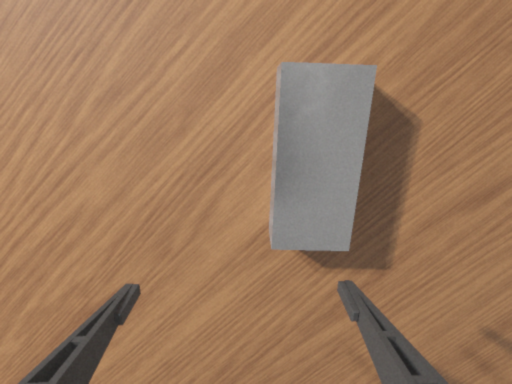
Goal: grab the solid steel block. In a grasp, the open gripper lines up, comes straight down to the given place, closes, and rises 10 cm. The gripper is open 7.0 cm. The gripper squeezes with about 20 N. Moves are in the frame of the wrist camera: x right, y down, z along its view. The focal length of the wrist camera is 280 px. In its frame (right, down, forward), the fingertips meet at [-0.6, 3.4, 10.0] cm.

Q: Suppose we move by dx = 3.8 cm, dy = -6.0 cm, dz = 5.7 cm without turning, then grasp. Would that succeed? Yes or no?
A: Yes

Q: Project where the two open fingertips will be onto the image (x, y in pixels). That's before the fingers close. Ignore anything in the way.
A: [251, 146] and [376, 145]
